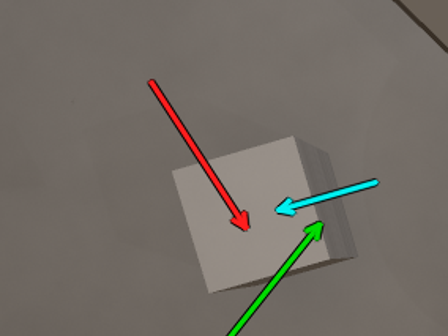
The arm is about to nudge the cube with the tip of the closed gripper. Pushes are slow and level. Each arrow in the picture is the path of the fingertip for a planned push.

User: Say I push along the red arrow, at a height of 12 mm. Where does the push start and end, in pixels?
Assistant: From (151, 82) to (245, 227)

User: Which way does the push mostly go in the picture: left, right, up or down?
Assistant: down

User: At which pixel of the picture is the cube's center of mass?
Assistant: (273, 217)

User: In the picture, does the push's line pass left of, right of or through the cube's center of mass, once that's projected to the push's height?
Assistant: Left of it

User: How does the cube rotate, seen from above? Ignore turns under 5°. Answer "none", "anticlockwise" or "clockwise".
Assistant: anticlockwise
